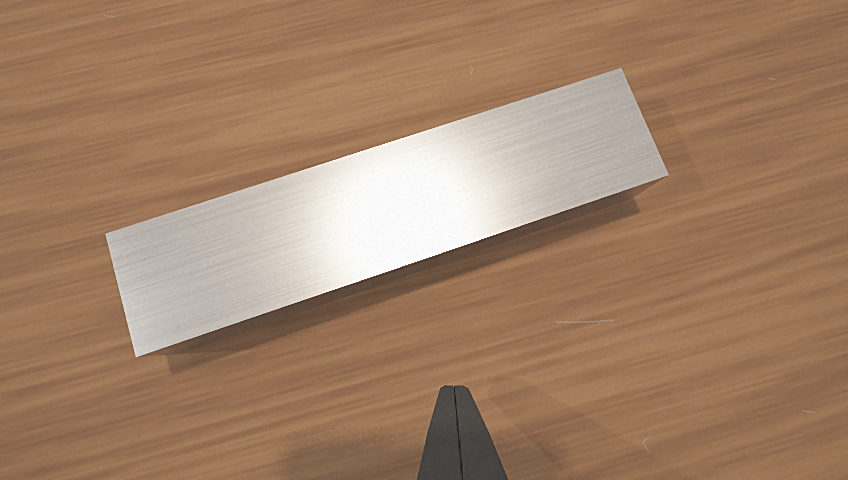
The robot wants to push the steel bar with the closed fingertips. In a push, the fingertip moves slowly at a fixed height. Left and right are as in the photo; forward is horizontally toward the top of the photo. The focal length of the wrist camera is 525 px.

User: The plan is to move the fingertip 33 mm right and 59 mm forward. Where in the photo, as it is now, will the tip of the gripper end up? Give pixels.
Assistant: [570, 172]

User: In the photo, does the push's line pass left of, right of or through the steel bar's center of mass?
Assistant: Right of it

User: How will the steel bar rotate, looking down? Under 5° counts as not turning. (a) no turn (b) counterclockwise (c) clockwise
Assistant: b

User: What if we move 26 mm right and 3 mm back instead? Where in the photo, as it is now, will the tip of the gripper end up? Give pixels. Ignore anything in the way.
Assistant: [554, 402]

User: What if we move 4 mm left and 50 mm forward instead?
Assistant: [437, 202]
